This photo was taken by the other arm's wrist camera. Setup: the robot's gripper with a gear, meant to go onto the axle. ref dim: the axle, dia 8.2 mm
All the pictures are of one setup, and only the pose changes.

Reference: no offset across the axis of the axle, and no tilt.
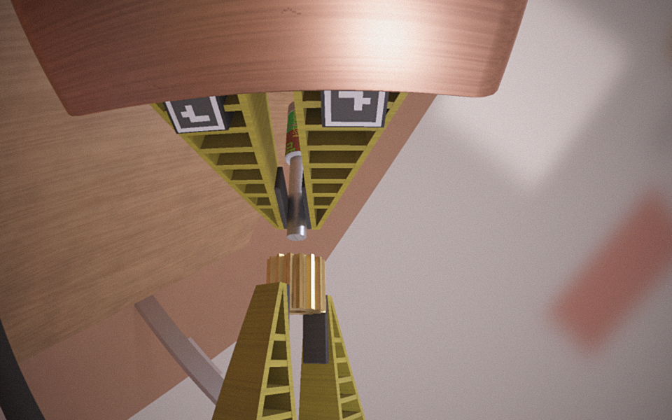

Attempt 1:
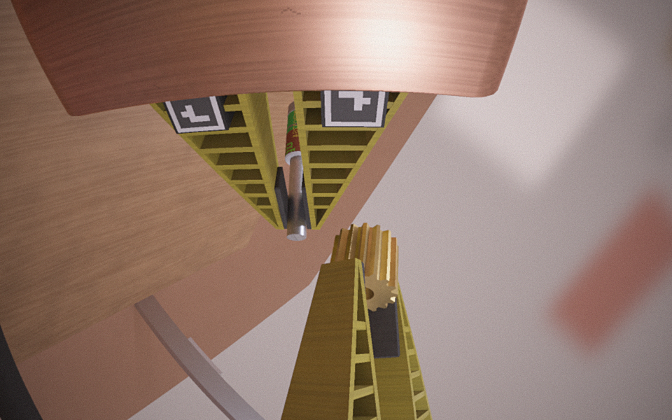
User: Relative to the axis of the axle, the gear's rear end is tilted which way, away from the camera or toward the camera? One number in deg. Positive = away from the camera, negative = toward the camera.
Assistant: -22
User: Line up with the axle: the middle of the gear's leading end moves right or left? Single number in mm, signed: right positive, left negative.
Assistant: -27
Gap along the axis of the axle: 10 mm

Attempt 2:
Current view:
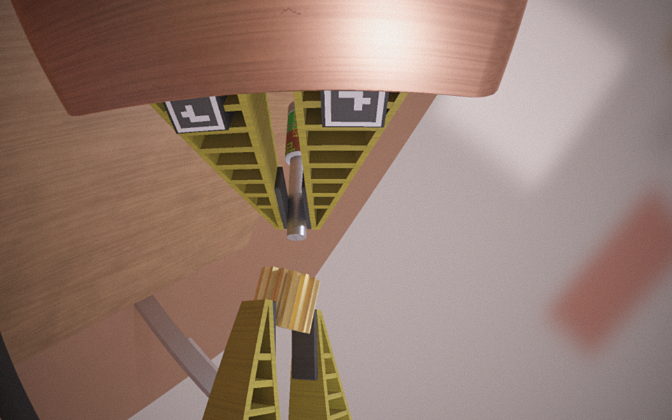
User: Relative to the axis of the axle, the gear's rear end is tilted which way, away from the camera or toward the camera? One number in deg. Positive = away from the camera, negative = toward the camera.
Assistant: 3
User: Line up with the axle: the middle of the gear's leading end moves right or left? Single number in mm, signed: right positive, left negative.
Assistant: 2
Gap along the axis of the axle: 17 mm
